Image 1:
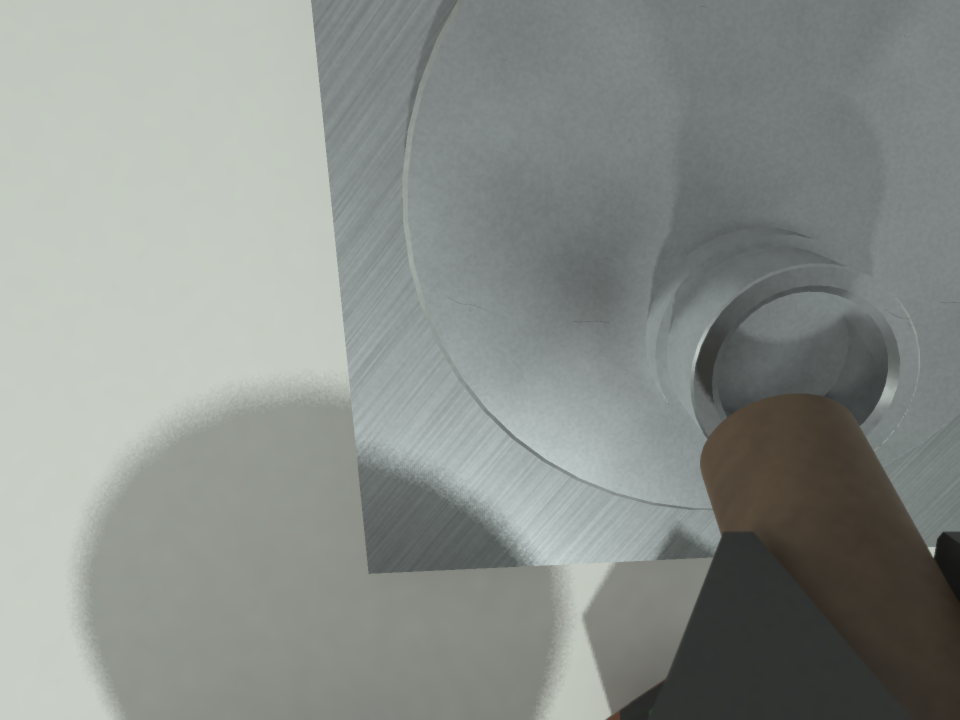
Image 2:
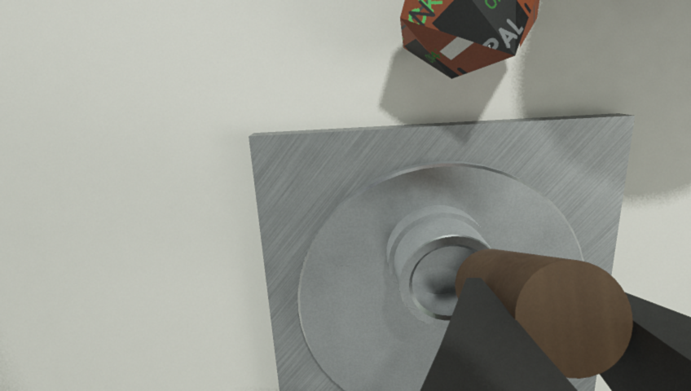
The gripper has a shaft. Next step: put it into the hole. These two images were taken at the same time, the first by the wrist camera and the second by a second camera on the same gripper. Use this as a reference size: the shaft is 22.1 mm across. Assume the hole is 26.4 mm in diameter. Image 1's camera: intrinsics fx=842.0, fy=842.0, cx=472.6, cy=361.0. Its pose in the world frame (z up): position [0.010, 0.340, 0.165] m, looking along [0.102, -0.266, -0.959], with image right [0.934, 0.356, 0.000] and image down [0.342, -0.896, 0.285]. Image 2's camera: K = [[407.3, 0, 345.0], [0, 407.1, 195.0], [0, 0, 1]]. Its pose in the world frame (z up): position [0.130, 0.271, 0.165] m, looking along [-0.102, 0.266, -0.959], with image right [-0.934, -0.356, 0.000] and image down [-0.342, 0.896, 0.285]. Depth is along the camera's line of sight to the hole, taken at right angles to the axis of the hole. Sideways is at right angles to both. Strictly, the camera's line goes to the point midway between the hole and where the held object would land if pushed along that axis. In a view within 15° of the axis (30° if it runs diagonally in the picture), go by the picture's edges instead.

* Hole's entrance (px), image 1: (805,377)
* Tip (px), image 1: (779,453)
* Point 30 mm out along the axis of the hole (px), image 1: (900,452)
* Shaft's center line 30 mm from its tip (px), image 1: (859,639)
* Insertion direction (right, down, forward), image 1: [0.00, -0.28, 0.96]
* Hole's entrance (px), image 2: (451,283)
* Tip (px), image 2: (491,285)
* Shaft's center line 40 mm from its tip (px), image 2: (558,312)
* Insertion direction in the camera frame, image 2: [0.00, -0.28, 0.96]
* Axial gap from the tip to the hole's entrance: 13.8 mm
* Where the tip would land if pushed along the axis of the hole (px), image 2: (477,265)
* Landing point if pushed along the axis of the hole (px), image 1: (748,418)
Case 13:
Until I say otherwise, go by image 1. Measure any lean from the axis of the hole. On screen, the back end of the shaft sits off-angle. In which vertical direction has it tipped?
Down
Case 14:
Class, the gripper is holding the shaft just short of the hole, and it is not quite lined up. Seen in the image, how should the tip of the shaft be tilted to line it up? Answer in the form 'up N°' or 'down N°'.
down 21°
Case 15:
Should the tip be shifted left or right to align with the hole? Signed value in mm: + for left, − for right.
-8.2
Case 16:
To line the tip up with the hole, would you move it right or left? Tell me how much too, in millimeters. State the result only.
Right, 8.2 mm
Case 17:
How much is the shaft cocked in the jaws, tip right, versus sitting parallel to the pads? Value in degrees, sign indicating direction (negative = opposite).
-1
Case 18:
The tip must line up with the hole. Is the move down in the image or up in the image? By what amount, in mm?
Up, 6.9 mm
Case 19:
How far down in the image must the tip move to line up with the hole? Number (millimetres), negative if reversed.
-6.9
